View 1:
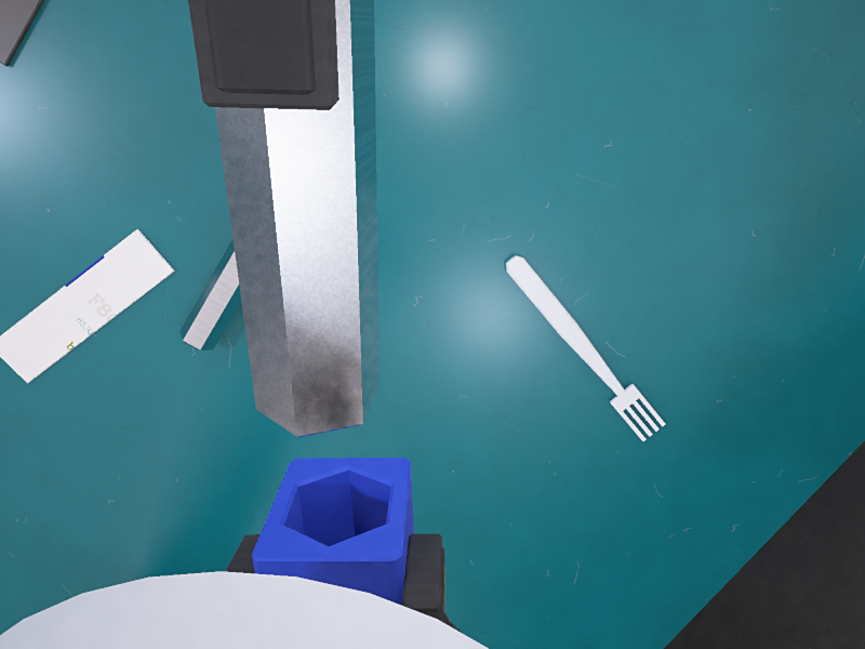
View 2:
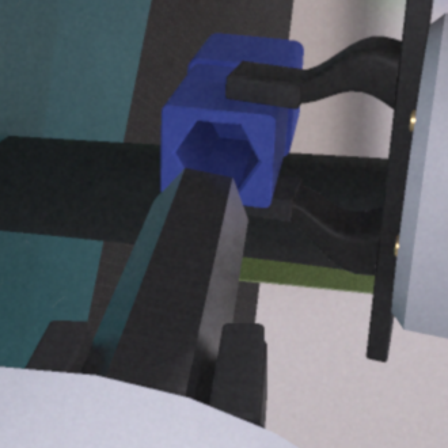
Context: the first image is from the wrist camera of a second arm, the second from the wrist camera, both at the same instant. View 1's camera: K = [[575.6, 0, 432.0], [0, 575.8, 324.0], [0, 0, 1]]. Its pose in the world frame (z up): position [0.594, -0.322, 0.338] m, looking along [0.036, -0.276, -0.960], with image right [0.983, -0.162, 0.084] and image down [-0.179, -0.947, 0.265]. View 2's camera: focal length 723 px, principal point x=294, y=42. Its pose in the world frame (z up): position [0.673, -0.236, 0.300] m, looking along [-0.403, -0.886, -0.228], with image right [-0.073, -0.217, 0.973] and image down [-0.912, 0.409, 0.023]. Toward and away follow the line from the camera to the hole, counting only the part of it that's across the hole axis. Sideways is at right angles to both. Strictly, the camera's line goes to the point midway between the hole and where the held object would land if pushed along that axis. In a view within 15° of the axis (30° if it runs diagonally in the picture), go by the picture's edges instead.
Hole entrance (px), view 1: x=339, y=501
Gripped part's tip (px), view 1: x=320, y=403
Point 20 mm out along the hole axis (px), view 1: x=329, y=410
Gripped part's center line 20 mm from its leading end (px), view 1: x=312, y=299
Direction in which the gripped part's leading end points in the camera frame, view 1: [-0.03, 0.88, 0.47]
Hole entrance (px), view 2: x=216, y=157
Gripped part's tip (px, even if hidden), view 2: x=201, y=207
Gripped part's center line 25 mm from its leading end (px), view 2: x=184, y=268
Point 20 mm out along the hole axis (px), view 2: x=197, y=197
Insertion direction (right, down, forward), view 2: [0.11, -0.29, 0.95]
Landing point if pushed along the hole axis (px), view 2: x=222, y=162
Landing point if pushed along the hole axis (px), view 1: x=332, y=507
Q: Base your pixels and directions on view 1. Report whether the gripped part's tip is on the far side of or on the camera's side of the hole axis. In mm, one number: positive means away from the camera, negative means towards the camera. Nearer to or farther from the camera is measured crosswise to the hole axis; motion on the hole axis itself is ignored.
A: -1.2
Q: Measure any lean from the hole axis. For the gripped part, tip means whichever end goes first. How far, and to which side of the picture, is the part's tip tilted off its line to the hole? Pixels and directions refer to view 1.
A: 2° to the left
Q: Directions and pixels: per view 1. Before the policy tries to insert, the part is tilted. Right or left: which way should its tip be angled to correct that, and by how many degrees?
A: Right, 2 degrees
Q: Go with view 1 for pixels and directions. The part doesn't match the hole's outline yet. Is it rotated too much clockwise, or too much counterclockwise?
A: It's rotated too much clockwise.
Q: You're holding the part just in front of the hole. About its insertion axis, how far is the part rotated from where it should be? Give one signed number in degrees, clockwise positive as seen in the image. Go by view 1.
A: +9°
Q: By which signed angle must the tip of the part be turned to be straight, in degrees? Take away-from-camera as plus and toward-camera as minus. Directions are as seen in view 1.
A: -6°
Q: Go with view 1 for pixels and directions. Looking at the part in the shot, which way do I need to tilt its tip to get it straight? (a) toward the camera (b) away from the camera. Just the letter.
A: a
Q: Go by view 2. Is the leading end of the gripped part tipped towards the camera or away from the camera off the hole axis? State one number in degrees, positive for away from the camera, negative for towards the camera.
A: 5
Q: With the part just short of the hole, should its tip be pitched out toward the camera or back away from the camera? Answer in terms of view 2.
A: Out toward the camera
